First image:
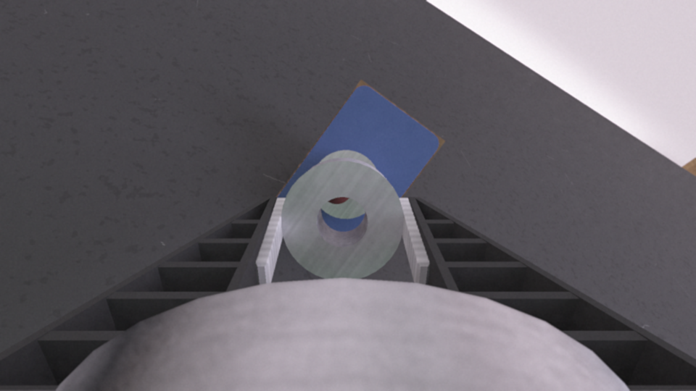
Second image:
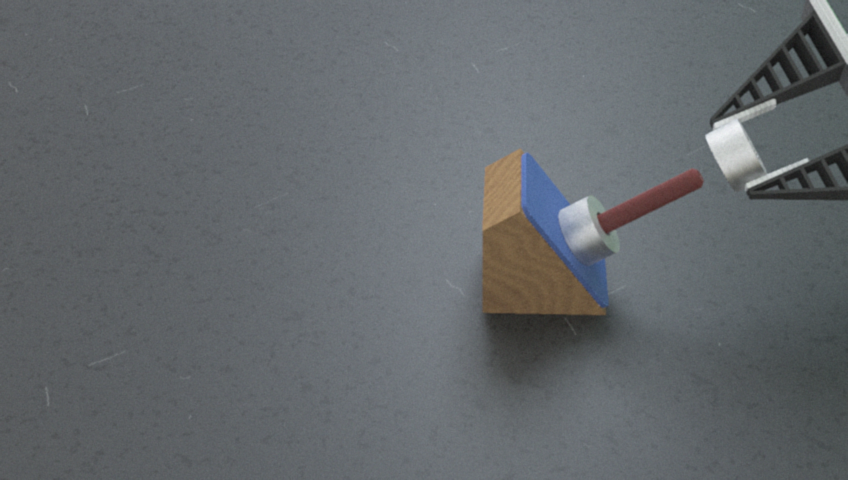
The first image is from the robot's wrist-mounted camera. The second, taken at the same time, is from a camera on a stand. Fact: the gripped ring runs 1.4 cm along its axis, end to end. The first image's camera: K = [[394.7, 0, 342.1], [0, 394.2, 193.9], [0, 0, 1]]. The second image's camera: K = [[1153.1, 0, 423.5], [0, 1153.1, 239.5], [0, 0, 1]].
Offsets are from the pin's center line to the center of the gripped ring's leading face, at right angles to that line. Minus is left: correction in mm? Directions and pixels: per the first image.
-2.5 mm
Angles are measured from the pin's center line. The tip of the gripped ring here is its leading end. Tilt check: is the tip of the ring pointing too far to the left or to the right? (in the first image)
left
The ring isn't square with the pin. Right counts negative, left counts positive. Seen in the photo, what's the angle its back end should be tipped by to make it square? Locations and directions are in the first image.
3°
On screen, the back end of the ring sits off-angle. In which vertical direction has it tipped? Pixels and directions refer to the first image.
Down
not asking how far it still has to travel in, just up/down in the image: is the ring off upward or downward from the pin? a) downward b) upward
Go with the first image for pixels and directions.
a
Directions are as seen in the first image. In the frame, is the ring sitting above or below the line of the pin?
Below
